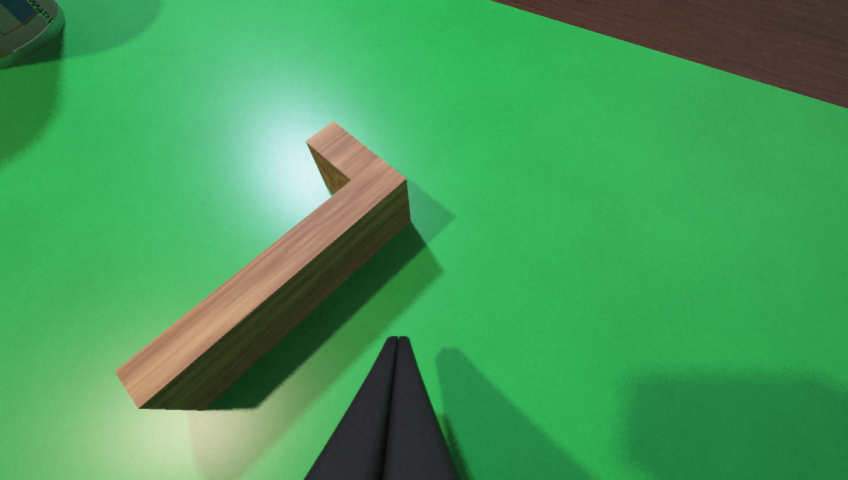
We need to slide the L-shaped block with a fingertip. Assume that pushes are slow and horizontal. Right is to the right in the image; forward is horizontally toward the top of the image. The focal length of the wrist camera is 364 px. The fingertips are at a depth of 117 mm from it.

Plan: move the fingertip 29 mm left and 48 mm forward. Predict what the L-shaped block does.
It slides, and turns counterclockwise by about 15° (seen from above).

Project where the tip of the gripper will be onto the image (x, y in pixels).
(327, 214)

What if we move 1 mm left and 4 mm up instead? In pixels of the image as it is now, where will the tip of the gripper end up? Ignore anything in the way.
(393, 339)

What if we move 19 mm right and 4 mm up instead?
(458, 339)

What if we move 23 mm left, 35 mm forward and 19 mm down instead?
(348, 263)
